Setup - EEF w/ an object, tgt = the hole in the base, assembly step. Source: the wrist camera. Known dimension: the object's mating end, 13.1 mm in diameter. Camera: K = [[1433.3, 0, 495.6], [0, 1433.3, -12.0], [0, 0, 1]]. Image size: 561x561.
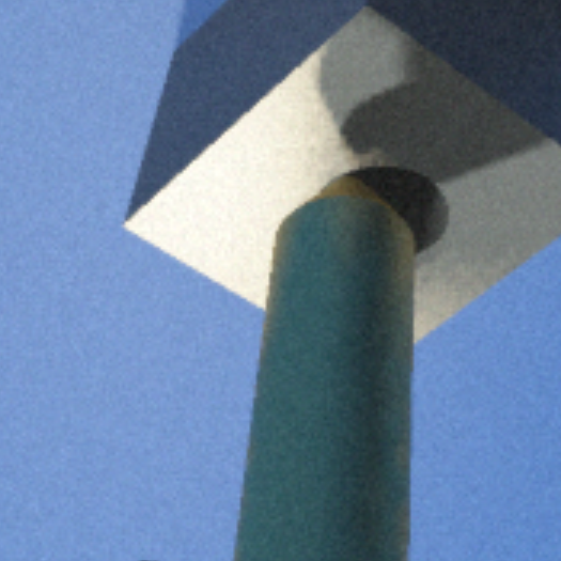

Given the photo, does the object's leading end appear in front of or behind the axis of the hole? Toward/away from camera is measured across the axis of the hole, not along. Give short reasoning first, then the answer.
Tip at (348, 188), hole at (384, 219)
Gap along the axis ≈ 3.4 mm
Pushed straight in, it lands at (351, 165)
Its miss has a component of 51.7 px toward the viewer
Scale that way ≈ 7.22 px/mm
Offset = 51.7 / 7.22 = 7.2 mm
Answer: in front
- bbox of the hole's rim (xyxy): [319, 172, 448, 265]
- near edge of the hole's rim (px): (389, 172)
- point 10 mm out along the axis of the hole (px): (378, 293)
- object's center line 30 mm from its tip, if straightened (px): (319, 446)
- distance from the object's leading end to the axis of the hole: 8.1 mm
